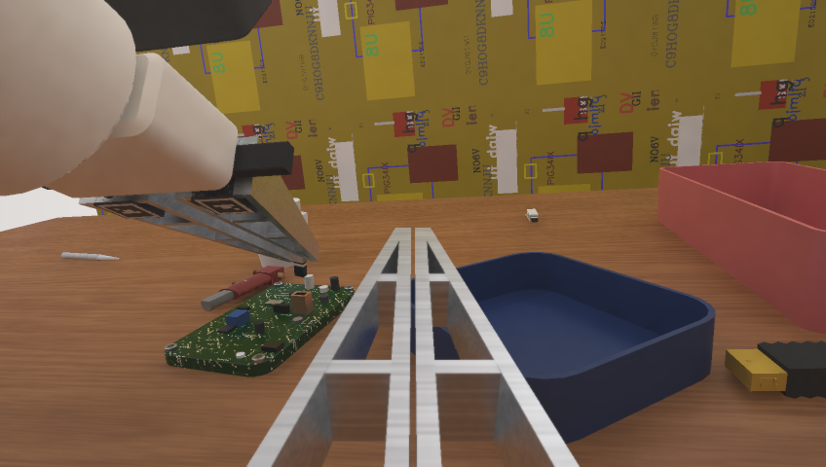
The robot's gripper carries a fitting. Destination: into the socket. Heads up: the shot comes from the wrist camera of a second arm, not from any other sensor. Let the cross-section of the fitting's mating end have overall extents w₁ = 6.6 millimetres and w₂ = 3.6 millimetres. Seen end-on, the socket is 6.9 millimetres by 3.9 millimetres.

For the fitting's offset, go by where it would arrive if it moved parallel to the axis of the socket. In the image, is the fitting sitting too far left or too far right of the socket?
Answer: Right

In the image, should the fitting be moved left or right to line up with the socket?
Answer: Left

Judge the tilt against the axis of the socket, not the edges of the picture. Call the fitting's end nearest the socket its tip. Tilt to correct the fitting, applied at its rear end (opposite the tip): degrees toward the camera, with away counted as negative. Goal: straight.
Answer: -9.3°

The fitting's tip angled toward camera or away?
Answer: away

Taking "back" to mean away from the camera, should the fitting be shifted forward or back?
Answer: forward
